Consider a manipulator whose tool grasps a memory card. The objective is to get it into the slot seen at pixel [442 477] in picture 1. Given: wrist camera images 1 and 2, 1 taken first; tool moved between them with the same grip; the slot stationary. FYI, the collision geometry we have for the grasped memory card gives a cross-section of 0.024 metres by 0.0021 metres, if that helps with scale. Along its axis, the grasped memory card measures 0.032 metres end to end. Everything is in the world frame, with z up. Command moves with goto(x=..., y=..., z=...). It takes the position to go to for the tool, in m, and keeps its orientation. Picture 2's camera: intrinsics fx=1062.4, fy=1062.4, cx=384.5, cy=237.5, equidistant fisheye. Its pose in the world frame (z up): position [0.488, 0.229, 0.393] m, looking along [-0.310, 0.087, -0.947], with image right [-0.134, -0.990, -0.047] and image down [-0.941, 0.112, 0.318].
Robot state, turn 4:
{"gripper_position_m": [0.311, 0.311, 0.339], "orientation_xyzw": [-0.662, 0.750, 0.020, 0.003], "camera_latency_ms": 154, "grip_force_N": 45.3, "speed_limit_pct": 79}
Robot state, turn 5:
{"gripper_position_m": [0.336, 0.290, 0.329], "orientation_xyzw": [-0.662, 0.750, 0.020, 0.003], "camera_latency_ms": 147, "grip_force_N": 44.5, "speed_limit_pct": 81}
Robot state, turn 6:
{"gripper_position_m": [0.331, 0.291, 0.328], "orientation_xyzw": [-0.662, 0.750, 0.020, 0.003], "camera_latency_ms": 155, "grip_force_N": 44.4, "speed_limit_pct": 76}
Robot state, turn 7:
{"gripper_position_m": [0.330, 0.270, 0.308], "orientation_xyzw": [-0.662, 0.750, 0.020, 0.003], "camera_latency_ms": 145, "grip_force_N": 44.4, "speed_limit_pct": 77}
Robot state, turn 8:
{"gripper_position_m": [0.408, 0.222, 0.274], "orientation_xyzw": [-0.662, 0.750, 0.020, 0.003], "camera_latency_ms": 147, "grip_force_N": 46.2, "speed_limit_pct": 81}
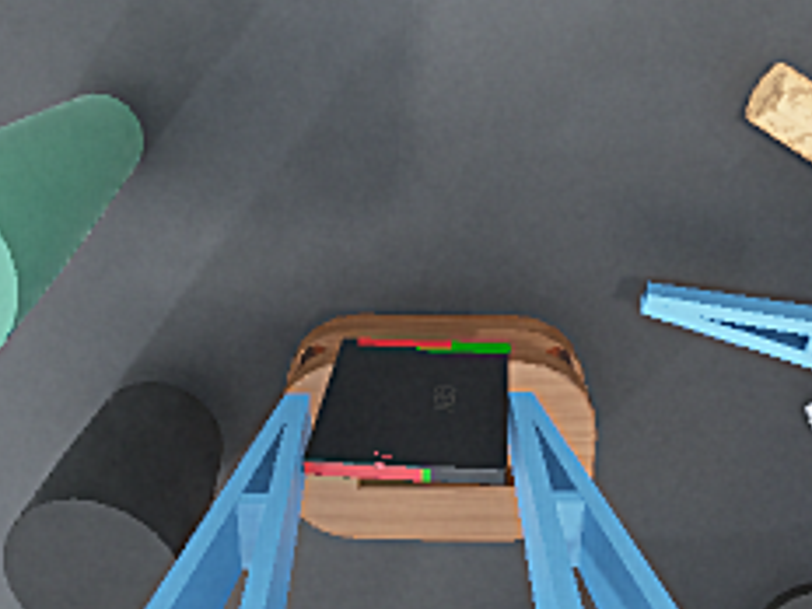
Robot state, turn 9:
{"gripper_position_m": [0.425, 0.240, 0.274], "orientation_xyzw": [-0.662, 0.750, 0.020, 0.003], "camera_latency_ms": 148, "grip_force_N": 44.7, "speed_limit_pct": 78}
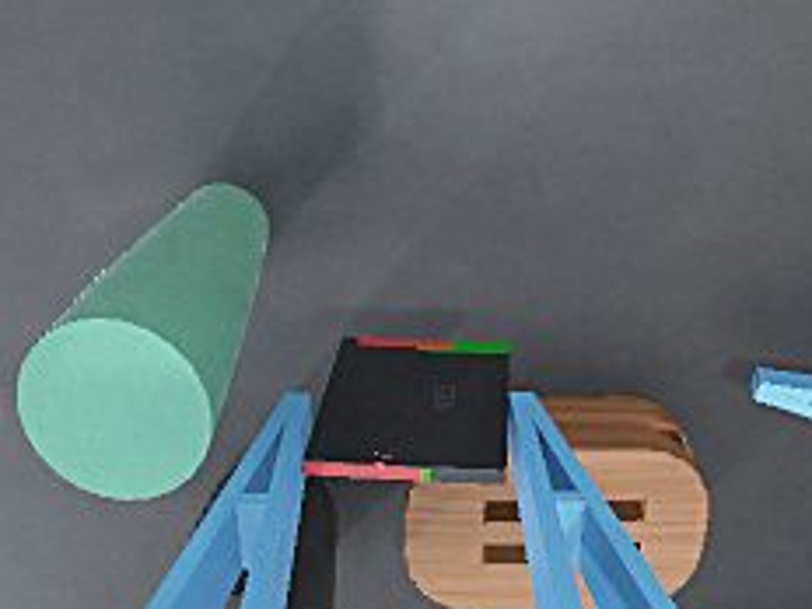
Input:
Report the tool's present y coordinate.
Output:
0.240
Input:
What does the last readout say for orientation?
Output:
[-0.662, 0.750, 0.020, 0.003]
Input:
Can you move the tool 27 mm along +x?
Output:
goto(x=0.452, y=0.240, z=0.274)
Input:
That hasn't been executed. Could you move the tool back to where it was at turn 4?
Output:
goto(x=0.311, y=0.311, z=0.339)
